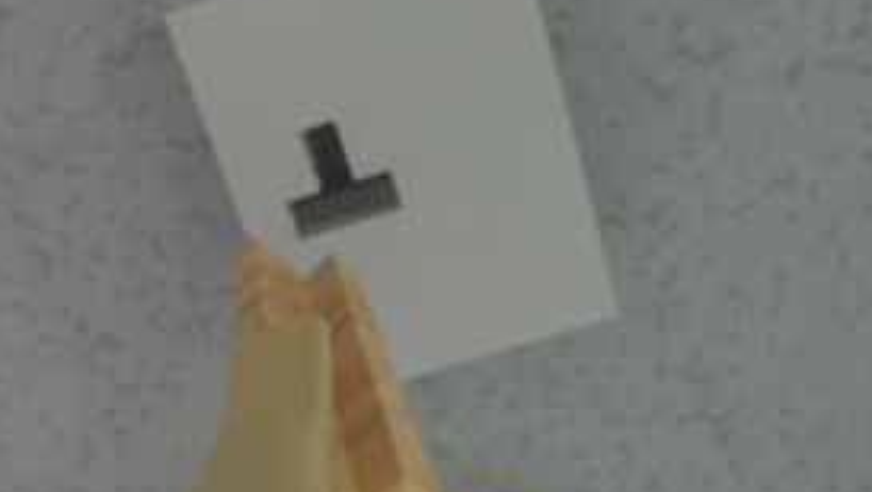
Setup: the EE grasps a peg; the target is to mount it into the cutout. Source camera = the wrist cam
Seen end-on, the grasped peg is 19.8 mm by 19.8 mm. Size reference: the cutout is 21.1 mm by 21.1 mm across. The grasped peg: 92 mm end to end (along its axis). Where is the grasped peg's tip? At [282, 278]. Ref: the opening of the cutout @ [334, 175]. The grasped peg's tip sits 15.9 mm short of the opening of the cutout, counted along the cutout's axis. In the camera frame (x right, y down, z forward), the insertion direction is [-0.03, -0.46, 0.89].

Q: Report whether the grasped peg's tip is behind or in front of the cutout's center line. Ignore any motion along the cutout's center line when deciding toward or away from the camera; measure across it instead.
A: Behind
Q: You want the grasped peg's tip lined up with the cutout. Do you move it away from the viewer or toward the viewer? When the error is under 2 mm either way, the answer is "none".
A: Toward
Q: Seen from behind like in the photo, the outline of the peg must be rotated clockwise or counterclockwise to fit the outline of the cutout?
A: clockwise
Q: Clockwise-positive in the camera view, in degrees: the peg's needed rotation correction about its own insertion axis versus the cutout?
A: 28°
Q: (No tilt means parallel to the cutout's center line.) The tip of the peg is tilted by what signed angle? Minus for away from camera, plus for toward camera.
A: -6°
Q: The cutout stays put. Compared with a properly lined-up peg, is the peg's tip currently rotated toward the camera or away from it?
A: The tip is rotated 6° away from the camera.
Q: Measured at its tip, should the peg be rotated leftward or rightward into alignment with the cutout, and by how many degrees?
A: Rightward, 4°
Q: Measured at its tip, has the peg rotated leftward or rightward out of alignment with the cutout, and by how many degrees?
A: Leftward, 4°
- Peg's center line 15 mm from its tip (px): [287, 305]
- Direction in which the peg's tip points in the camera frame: [-0.08, -0.36, 0.93]
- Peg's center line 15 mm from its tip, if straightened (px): [282, 313]
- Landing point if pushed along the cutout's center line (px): [282, 245]
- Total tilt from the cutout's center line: 7°
